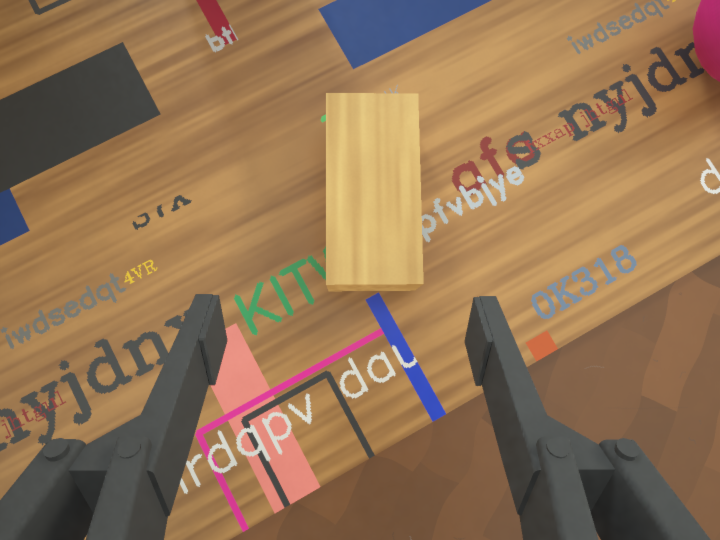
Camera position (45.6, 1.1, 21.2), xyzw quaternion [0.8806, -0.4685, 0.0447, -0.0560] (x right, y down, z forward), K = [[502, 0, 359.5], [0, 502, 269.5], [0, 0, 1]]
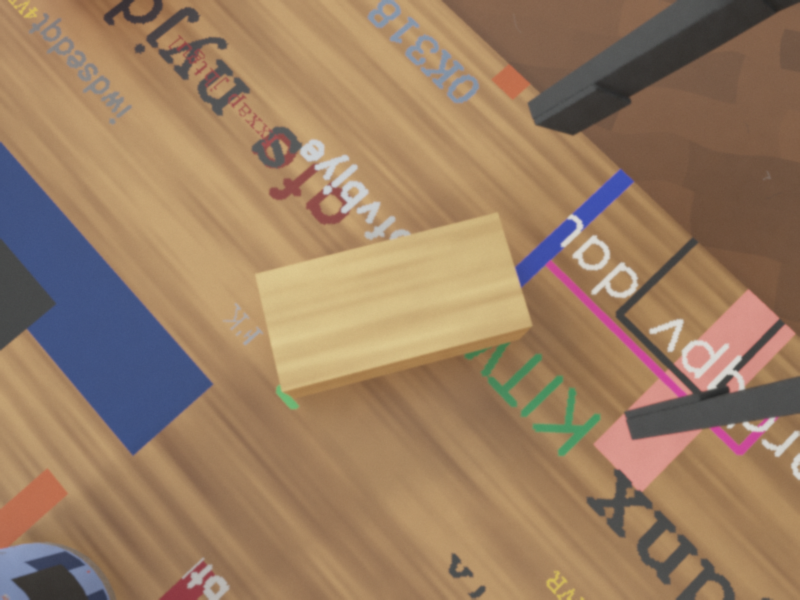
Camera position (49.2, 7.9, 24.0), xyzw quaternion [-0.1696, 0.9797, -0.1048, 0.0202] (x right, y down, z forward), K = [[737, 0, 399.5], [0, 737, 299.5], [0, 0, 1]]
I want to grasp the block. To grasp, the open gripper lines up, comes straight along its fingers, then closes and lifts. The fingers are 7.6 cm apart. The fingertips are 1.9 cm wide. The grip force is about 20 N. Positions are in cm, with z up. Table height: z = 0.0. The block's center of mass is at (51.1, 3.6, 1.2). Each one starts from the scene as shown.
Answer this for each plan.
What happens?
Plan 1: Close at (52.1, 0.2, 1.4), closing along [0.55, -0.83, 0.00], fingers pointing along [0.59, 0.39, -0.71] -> A finger hits the block on the way in.
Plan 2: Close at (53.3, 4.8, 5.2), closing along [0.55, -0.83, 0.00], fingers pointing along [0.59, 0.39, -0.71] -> The fingers miss it, and close on air.
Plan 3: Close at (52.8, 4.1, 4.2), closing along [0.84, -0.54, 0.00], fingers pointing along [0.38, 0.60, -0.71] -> The fingers miss it, and close on air.
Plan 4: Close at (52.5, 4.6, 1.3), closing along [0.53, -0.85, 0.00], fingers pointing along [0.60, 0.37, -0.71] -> It's held firmly, and lifts cleanly.
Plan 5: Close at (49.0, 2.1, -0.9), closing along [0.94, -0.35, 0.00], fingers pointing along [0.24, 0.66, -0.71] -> A finger hits the table on the way in.
